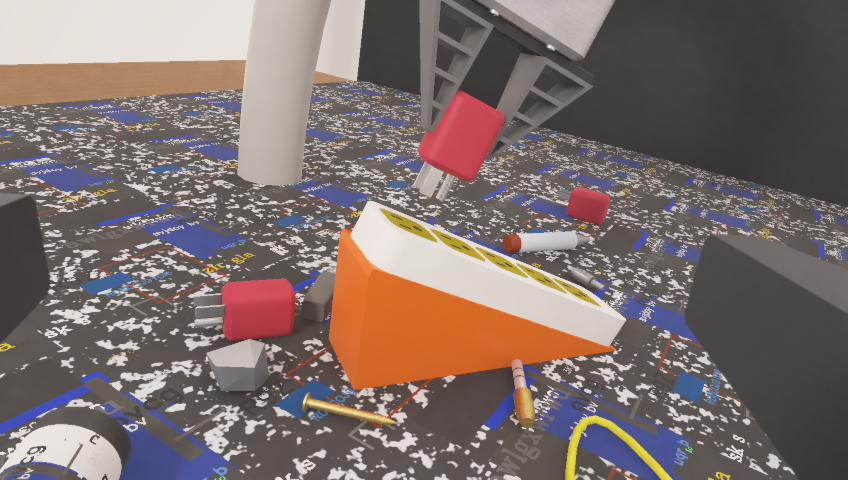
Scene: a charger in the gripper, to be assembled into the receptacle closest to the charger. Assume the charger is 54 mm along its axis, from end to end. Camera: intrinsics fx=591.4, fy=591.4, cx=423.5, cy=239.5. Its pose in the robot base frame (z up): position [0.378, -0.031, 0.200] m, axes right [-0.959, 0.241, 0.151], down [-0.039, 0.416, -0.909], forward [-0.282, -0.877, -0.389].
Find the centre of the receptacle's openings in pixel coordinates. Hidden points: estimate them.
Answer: x=408, y=225

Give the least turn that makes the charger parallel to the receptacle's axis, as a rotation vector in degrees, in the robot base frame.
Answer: [-1, -1, 0]

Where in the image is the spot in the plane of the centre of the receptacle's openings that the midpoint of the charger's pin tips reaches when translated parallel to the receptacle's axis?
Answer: x=412, y=228

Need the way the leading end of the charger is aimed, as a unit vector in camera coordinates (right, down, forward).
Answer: [-0.45, 0.87, 0.20]

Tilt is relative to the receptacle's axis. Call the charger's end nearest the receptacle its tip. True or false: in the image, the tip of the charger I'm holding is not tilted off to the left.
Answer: True

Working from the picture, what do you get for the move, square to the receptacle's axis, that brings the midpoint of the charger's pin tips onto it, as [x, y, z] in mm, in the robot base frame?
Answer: [1.0, -3.7, 0.1]

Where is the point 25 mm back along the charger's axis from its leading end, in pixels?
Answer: x=451, y=152

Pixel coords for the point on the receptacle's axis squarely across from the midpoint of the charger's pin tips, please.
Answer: x=426, y=192

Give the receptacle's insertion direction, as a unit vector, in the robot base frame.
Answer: [0.36, 0.06, -0.93]

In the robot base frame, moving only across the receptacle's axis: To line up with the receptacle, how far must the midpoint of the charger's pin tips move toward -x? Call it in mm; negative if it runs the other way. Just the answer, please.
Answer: -1.0

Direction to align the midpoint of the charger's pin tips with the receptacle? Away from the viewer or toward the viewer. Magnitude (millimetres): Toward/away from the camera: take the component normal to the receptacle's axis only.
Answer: Hard to tell from this view: somewhere between 3.0 mm toward and 10.0 mm away. A closer look or another angle would help.

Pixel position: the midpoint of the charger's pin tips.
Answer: x=429, y=195

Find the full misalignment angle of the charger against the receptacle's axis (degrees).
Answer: 1.8
